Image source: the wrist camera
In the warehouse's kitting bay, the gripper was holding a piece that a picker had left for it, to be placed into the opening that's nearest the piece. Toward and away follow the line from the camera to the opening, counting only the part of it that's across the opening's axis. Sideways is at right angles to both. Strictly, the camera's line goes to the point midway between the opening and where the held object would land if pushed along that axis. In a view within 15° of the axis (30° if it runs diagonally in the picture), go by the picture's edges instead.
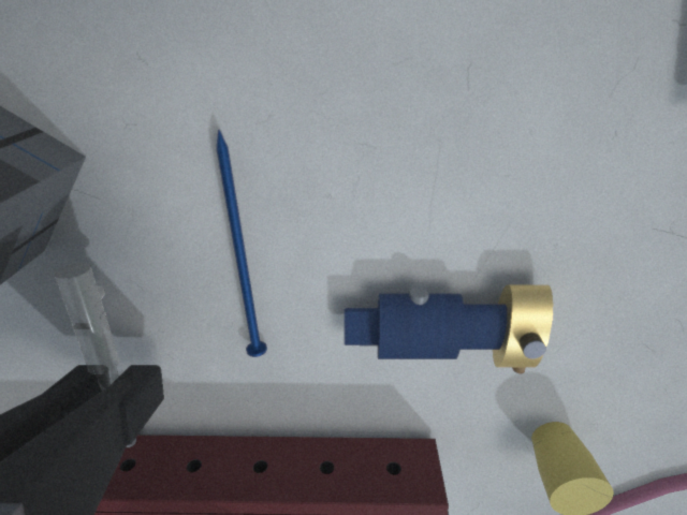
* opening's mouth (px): [127, 464]
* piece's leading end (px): [129, 442]
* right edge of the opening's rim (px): [135, 461]
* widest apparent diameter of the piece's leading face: 15 px
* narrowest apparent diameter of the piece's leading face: 9 px
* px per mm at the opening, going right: 3.7
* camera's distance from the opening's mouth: 17.0 cm
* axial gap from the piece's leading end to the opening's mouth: 13.8 mm
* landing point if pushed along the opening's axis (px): [139, 472]
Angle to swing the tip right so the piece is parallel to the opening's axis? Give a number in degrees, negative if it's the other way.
0
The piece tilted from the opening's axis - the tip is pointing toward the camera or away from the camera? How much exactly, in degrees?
0°
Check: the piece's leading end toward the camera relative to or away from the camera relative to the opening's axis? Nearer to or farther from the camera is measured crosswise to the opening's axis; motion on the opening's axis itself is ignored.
toward
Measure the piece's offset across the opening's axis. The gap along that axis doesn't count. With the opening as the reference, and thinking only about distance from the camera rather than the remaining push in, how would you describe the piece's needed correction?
Further from the camera
